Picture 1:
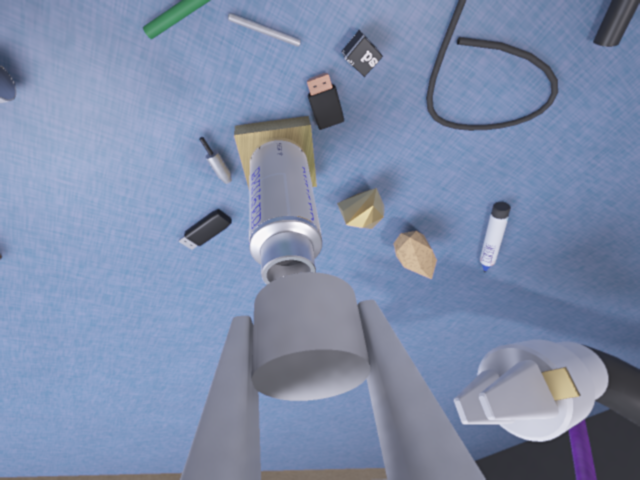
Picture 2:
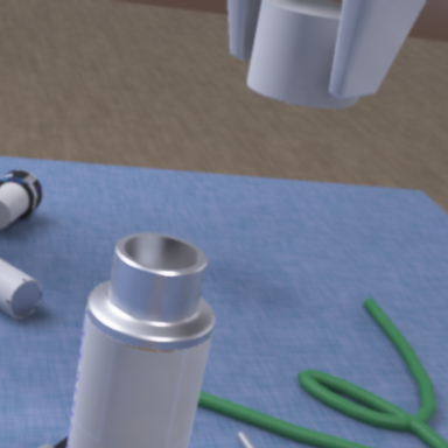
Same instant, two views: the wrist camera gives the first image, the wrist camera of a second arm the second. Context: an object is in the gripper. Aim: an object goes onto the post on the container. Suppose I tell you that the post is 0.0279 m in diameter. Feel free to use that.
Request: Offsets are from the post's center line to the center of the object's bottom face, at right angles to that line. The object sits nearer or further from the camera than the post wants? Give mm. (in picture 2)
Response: Further, 29.4 mm.
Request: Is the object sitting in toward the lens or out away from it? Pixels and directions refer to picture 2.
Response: out
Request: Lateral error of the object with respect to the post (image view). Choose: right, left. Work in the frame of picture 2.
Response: Right
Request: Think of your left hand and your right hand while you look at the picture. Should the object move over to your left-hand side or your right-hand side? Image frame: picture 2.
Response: It should move over to the left-hand side.
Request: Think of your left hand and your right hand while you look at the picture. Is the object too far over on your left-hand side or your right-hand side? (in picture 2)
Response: It's too far over on the right-hand side.
